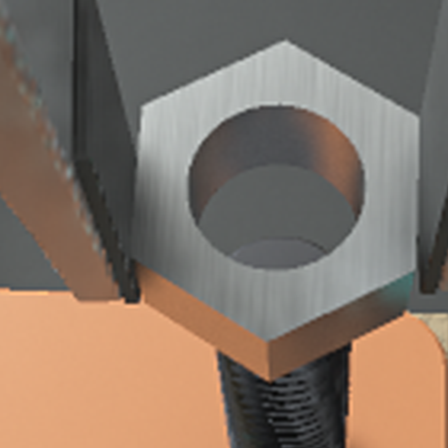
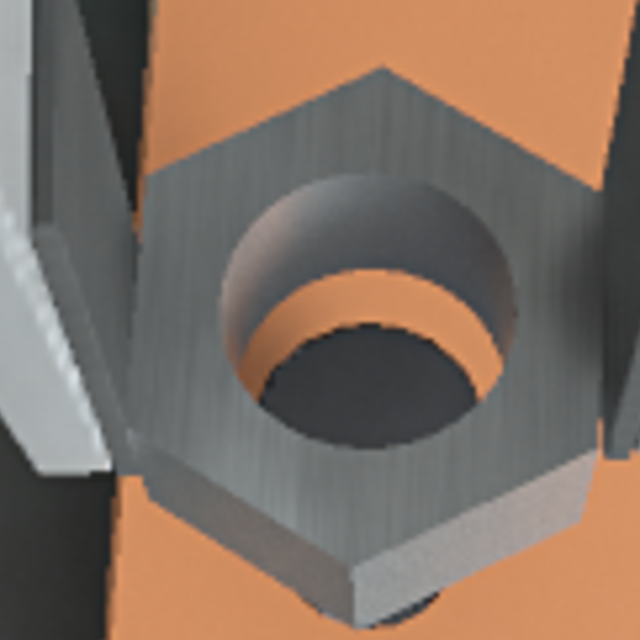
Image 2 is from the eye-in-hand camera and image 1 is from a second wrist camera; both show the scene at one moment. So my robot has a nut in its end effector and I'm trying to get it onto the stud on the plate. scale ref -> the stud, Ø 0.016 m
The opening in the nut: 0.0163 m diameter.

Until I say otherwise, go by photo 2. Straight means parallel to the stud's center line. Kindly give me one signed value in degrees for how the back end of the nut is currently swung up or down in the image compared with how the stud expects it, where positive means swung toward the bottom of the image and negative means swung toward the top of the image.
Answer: -8.5°
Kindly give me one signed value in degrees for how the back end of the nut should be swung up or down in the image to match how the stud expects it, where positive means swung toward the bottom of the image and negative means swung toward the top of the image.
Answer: +8.5°
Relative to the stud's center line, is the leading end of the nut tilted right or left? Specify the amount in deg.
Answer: 0.7° right
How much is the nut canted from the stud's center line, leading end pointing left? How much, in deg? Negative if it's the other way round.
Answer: -0.7
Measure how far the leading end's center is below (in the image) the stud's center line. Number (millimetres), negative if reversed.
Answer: 0
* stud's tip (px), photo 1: (280,296)
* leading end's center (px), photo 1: (277,239)
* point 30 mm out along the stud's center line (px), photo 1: (273,142)
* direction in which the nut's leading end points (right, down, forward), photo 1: [0.03, 0.30, 0.95]
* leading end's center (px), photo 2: (370,394)
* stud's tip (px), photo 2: (370,435)
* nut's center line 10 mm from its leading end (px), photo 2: (368,332)
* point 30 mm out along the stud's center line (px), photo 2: (371,330)
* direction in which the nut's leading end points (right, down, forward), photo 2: [0.03, 0.30, 0.95]
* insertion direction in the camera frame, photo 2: [0.01, 0.16, 0.99]
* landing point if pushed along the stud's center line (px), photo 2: (370,434)
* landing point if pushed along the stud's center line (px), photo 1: (280,297)
